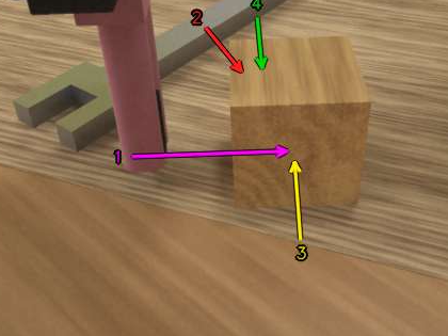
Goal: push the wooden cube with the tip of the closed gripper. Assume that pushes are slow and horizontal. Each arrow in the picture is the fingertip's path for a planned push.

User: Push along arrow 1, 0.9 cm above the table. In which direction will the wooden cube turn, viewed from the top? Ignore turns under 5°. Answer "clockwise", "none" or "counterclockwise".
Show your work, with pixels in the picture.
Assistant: The push goes from (133, 156) to (286, 151).
In the picture, it goes mostly right.
The center of mass is at (292, 120). Projected to the push's height, it's at (291, 151).
The push's line passes through the center of mass.
Pushing right, through the center of mass, slides it with almost no turn.
Answer: none
